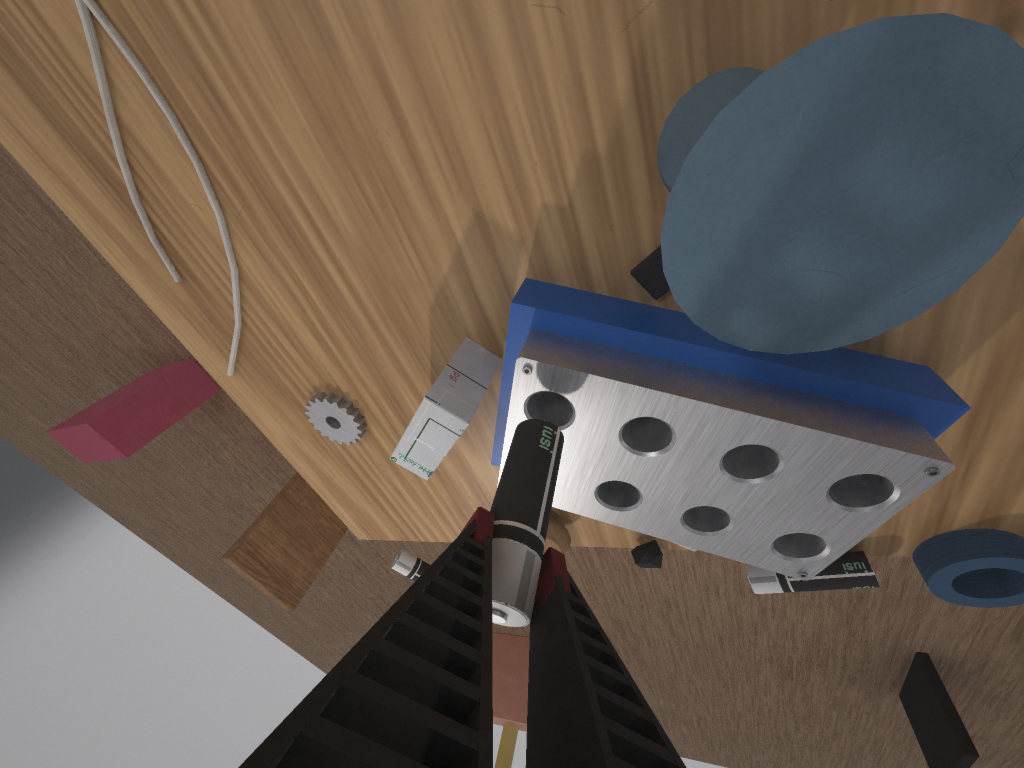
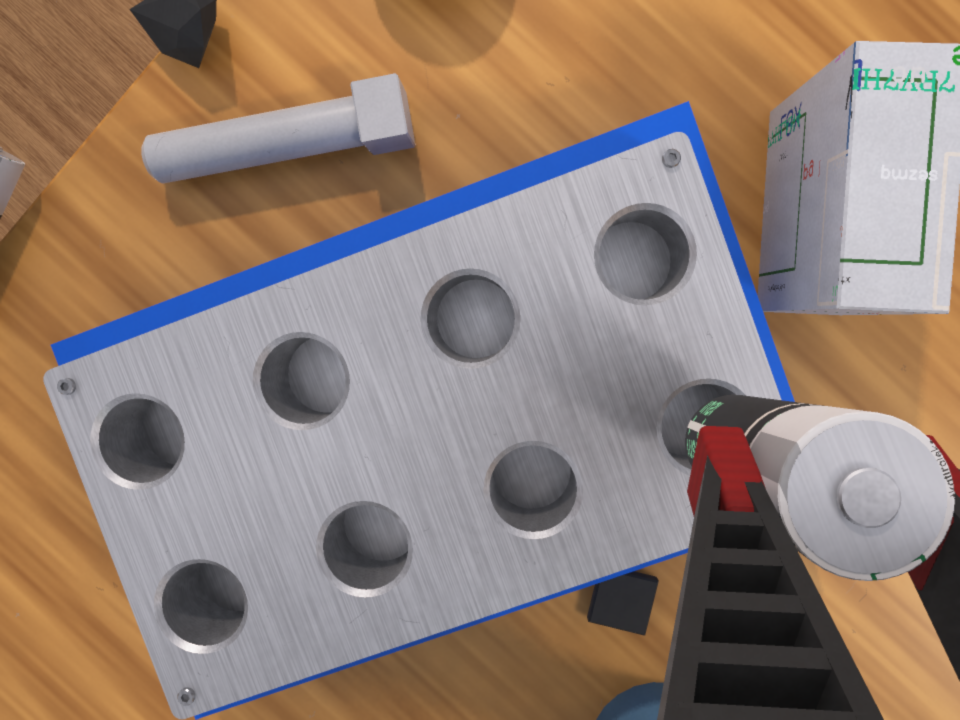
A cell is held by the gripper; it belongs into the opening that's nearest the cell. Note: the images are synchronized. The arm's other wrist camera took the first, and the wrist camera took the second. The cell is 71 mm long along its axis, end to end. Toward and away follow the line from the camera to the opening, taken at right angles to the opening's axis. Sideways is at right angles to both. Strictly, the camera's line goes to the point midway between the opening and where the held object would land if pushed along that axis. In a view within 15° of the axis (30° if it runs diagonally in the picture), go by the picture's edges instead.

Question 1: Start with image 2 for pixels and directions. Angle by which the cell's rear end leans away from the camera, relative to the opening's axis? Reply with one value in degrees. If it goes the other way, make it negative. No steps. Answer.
-5

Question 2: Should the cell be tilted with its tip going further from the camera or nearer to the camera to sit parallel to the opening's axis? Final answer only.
Nearer

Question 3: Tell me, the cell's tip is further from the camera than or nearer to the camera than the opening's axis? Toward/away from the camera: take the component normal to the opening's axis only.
Further

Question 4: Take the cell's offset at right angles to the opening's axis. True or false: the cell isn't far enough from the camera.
False

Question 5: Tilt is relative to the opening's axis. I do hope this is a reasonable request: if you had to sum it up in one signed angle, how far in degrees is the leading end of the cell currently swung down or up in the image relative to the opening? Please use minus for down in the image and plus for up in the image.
-2°

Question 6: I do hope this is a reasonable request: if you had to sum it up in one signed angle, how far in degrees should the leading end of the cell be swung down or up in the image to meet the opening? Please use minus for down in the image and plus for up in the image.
+2°

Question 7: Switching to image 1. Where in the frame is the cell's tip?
[539, 435]

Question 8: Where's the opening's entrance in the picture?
[549, 411]

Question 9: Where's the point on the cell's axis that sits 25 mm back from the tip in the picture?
[527, 485]

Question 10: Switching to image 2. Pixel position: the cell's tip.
[734, 442]

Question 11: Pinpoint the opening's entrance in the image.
[707, 428]

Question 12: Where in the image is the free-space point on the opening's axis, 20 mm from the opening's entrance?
[731, 442]

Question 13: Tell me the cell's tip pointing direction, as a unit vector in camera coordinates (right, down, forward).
[0.11, 0.02, 0.99]

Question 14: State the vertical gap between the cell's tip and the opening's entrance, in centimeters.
1.7 cm

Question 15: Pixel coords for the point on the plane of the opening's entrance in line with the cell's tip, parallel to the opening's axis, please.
[713, 431]

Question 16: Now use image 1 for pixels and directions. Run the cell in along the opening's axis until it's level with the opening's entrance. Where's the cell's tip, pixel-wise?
[547, 409]
